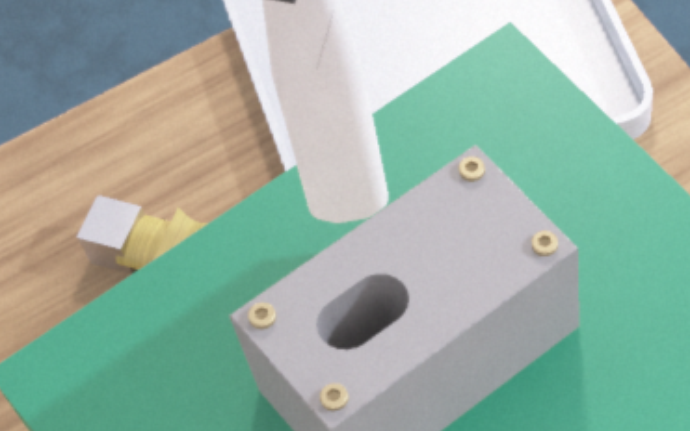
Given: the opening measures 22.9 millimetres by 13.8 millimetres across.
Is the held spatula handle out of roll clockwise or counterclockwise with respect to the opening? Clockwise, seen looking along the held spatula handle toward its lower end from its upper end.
clockwise
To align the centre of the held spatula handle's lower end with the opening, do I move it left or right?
left
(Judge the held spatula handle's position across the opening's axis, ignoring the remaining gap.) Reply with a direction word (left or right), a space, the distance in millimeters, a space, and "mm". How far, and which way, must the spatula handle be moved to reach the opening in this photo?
left 3 mm
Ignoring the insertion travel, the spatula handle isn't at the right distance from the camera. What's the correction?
Move it farther from the camera.
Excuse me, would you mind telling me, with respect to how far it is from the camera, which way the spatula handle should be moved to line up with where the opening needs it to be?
Farther from the camera
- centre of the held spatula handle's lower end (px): (351, 212)
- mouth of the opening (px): (363, 311)
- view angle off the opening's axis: 29 degrees
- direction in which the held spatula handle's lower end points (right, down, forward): [-0.03, 0.45, 0.89]
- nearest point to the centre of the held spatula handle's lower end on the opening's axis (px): (333, 196)
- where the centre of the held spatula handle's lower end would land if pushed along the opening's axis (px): (378, 326)
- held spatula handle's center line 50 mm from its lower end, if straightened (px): (315, 63)
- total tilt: 0 degrees
